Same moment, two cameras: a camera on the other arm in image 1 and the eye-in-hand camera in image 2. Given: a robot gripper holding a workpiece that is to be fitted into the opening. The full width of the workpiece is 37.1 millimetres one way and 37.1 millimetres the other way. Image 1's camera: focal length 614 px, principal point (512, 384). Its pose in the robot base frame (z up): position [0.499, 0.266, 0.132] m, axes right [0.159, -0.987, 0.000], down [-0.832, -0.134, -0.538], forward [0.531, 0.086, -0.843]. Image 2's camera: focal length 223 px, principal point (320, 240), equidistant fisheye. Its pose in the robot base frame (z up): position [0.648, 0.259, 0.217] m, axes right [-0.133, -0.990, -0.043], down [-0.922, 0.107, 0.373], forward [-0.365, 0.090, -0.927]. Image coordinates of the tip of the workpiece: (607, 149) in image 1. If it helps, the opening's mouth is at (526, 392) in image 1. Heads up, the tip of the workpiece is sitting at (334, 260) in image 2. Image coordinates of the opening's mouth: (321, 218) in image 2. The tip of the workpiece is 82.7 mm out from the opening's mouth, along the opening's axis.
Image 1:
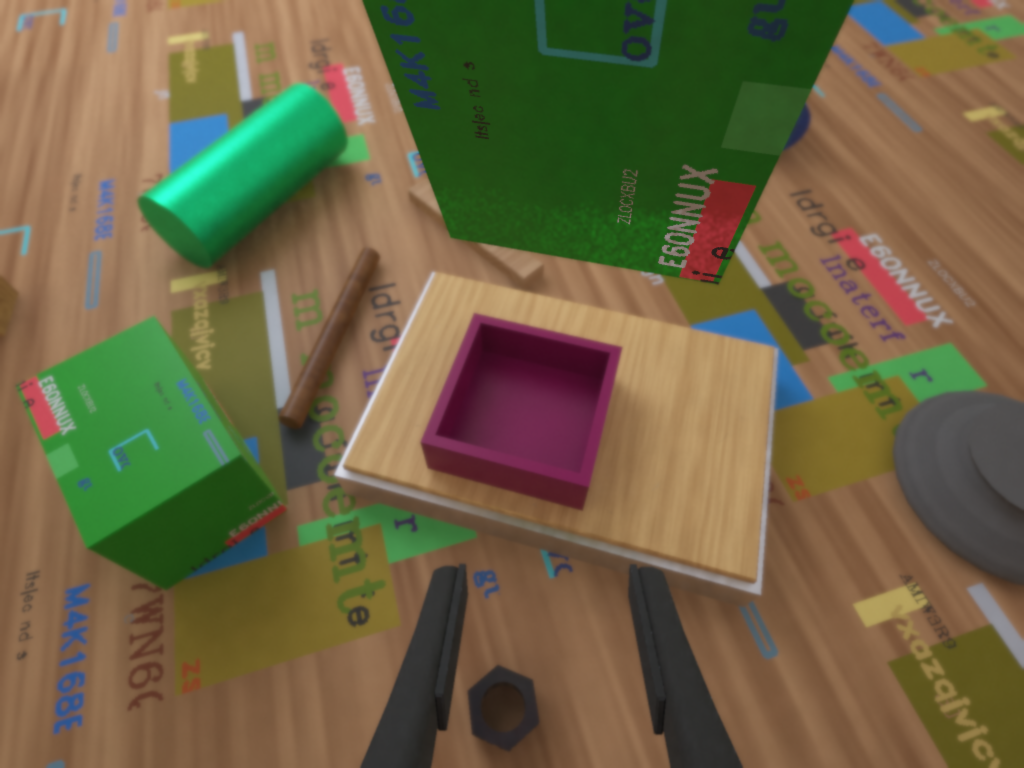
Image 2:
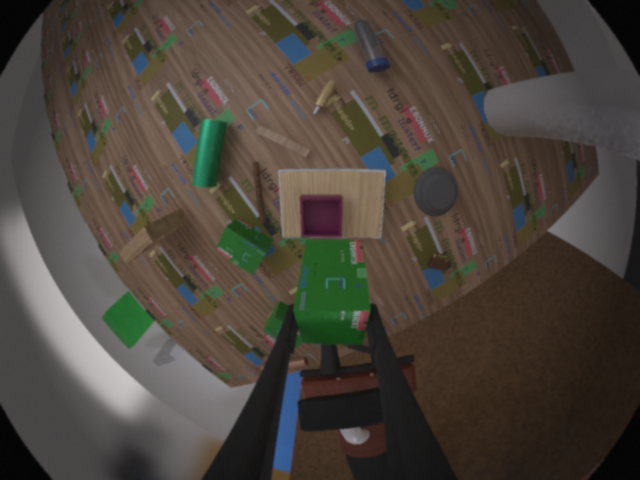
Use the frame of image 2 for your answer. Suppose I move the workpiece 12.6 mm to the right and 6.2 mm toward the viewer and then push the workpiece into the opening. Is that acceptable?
Not yet. That move goes the wrong way. Tilt the workpiece's tail end 16° toward the viewer, pivoting on its tip. Shift the workpiece 12.6 mm to the left and 6.2 mm toward the viewer. Then slide it straight in.
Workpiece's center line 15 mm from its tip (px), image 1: (612, 67)
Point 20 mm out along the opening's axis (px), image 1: (528, 348)
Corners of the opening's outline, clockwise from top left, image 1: (480, 322), (610, 352), (580, 473), (435, 435)
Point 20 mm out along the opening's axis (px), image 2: (320, 223)
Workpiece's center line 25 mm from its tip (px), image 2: (333, 287)
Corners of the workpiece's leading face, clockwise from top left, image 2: (306, 239), (362, 239), (358, 277), (310, 277)
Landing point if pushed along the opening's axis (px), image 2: (333, 224)
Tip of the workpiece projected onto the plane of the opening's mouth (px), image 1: (565, 424)
